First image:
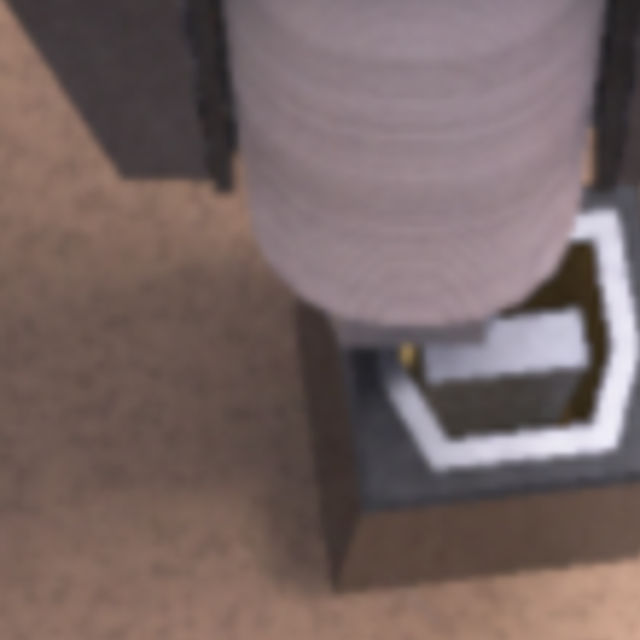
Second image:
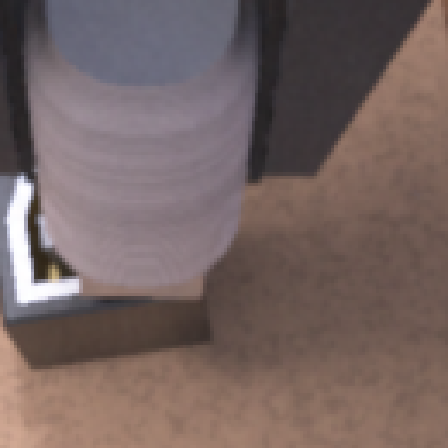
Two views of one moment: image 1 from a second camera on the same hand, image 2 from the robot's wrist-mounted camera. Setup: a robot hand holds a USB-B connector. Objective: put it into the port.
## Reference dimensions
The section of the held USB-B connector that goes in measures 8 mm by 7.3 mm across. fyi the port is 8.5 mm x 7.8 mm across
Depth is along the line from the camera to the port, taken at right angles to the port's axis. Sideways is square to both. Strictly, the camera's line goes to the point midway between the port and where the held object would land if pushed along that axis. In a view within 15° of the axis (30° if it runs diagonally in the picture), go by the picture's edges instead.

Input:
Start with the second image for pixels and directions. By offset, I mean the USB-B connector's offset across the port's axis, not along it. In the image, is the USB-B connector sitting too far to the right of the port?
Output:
Yes
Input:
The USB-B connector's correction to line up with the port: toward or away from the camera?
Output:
Away
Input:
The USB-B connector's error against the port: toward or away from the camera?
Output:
Toward
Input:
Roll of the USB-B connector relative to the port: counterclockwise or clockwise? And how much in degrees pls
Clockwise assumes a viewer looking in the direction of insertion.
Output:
8° clockwise
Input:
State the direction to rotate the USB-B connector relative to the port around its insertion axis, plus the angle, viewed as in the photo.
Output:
counterclockwise, 8°
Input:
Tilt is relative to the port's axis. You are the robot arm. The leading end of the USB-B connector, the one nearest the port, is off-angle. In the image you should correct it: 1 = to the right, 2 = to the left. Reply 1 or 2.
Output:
1
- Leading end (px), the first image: (413, 257)
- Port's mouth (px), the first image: (506, 340)
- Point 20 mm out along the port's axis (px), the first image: (573, 185)
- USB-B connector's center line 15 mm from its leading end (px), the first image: (413, 142)
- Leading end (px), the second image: (141, 244)
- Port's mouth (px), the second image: (86, 220)
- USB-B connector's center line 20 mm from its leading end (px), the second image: (141, 153)
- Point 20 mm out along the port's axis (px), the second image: (47, 135)
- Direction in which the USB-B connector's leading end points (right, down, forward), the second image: [0.02, 0.31, 0.95]
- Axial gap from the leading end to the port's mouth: 2.8 mm
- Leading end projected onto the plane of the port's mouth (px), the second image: (145, 255)
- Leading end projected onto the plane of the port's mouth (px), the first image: (406, 277)
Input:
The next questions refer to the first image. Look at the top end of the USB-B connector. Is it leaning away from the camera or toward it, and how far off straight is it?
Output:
Toward the camera, 3 degrees
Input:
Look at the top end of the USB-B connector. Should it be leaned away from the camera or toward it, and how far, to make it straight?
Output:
Away from the camera, 3 degrees
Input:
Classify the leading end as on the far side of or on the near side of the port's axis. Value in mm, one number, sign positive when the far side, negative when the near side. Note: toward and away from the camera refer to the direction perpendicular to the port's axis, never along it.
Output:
0.9
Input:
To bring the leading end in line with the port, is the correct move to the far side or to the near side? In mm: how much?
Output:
0.9 mm to the near side
